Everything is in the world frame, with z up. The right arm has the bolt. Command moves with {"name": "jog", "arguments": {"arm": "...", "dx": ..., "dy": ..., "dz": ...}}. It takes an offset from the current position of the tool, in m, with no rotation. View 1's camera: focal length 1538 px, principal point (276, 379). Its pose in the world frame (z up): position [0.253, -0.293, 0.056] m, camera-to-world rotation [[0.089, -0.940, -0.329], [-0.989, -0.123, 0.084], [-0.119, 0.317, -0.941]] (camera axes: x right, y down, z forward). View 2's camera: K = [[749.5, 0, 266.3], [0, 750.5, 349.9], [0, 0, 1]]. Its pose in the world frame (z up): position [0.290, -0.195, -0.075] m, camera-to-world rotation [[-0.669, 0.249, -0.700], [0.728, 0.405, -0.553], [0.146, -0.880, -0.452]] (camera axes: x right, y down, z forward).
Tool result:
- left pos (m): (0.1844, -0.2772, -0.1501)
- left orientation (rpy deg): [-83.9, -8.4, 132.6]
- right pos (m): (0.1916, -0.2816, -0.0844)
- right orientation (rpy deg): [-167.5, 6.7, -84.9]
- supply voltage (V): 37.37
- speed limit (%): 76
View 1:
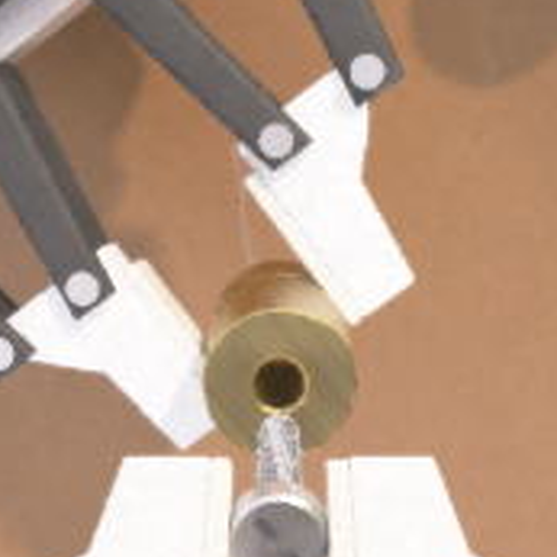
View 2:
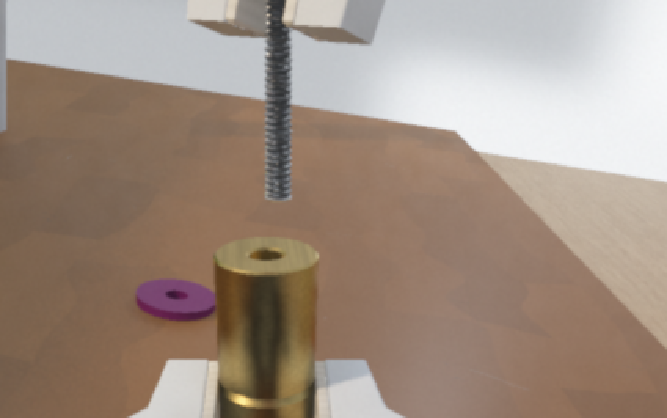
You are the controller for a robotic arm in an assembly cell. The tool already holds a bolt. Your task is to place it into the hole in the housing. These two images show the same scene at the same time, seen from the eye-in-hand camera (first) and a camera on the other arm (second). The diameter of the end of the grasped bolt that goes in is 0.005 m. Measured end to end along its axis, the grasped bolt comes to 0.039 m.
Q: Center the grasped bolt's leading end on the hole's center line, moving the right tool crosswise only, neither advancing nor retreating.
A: {"name": "jog", "arguments": {"arm": "right", "dx": 0.0036, "dy": 0.0003, "dz": -0.0003}}

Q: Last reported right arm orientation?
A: [-167.5, 6.7, -84.9]
